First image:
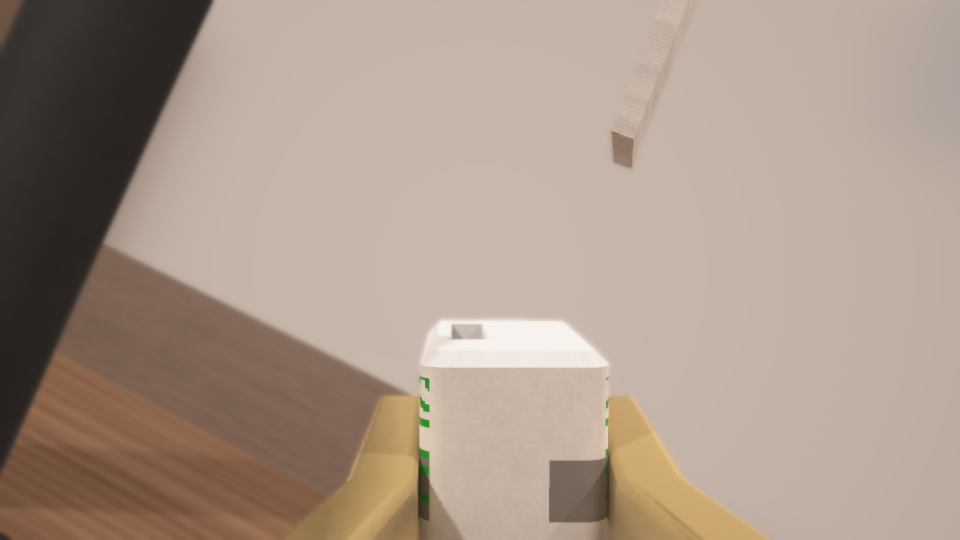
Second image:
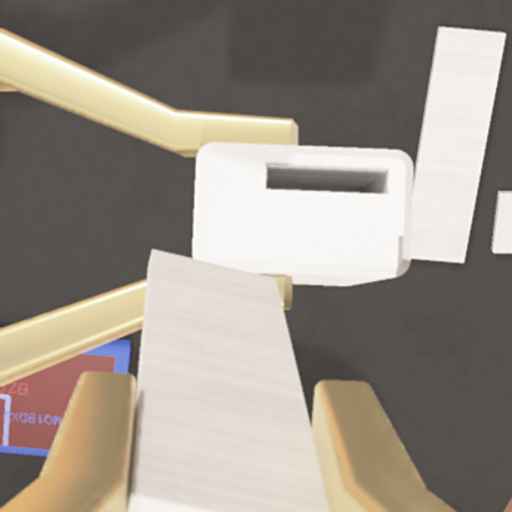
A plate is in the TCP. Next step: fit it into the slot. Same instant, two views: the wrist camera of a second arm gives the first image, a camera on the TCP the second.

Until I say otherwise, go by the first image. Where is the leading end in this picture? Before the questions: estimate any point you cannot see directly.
(621, 152)
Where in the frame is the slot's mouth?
(467, 330)
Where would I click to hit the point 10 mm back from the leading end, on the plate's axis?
(650, 81)
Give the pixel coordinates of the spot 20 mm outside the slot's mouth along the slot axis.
(468, 201)
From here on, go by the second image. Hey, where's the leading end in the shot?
(212, 271)
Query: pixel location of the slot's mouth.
(327, 178)
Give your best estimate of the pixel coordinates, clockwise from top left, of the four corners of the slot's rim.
(267, 163), (389, 168), (388, 194), (266, 189)
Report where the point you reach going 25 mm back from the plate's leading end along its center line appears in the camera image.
(216, 326)
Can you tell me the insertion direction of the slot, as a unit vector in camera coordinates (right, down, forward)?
[0.00, 0.07, 1.00]
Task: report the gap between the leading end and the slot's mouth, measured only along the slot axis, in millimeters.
25.8
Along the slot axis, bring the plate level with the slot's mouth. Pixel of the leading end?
(209, 276)
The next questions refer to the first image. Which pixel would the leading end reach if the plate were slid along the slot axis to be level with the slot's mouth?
(619, 349)
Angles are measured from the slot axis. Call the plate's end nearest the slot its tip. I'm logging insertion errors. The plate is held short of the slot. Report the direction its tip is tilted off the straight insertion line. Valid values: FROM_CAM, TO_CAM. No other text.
TO_CAM
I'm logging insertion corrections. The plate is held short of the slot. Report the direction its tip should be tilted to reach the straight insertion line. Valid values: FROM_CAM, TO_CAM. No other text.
FROM_CAM
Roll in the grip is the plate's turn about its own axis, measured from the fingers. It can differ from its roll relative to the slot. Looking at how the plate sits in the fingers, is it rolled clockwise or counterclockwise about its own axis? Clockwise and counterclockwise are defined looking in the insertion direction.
clockwise
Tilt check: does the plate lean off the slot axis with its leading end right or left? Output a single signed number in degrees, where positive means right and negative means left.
-21
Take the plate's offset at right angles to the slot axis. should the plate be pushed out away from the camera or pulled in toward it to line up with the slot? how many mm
pushed out away from the camera, 20.2 mm
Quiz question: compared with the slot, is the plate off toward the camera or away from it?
Toward it
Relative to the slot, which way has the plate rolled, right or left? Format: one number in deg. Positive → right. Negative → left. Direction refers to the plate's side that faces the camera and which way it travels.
-11
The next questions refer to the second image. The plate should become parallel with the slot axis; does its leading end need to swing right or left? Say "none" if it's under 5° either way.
none
